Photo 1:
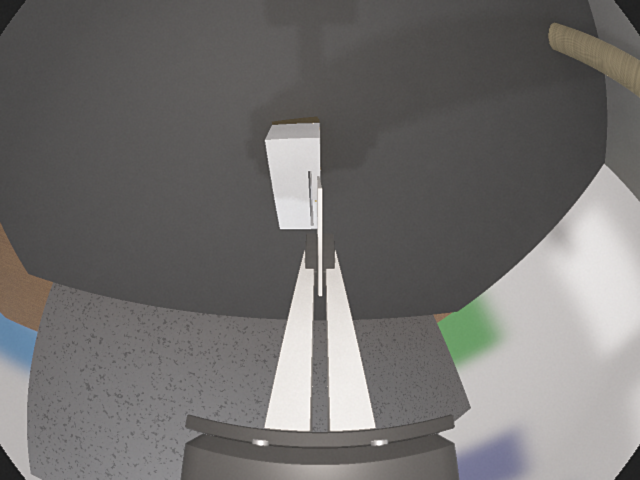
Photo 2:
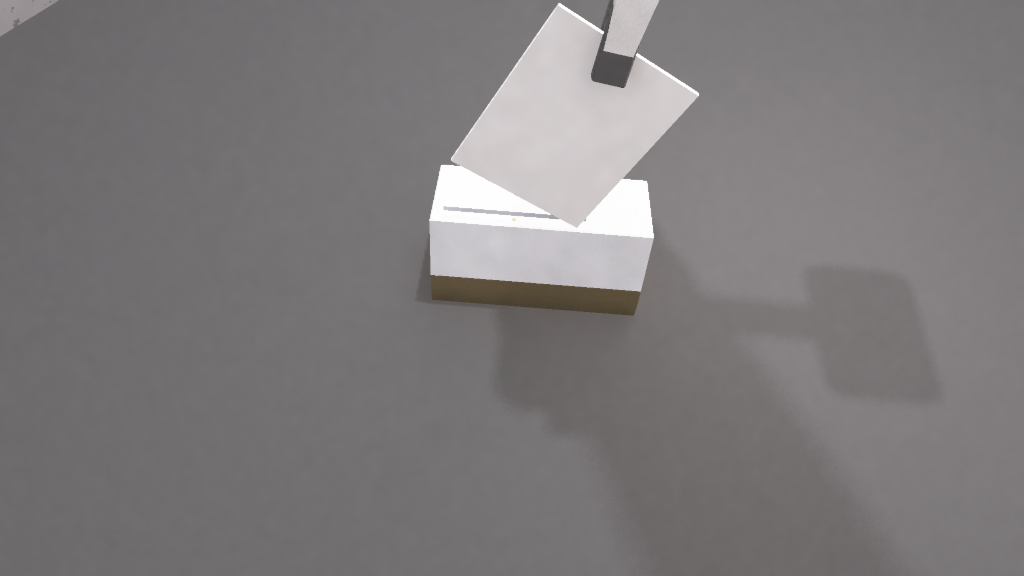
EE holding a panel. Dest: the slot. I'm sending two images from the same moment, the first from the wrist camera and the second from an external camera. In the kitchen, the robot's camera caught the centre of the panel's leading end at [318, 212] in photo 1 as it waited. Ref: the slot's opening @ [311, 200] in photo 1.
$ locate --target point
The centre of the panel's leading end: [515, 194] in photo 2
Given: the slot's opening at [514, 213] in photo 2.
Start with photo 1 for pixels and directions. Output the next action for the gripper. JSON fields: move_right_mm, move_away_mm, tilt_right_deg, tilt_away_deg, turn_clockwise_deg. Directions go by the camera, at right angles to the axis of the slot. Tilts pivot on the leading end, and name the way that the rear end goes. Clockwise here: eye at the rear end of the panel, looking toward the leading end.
{"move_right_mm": -7.1, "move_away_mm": 0.3, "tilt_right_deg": 0, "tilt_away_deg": 28, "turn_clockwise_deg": -1}

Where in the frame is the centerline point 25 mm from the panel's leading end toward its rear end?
[318, 219]

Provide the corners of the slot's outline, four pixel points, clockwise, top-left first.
[307, 170], [311, 170], [313, 225], [310, 225]

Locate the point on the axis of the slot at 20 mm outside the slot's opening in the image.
[310, 214]

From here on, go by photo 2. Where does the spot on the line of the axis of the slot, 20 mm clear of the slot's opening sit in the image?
[517, 179]

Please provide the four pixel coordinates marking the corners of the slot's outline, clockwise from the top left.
[443, 205], [586, 217], [586, 221], [442, 210]

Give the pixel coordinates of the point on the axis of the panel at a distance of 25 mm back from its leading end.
[546, 156]

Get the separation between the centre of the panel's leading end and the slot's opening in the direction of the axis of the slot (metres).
0.0168 m

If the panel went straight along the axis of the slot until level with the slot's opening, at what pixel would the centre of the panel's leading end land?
[513, 223]

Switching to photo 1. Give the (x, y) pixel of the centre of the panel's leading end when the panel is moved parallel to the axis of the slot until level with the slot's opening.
[318, 200]

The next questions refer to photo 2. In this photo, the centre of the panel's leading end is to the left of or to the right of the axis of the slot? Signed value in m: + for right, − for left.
-0.0001
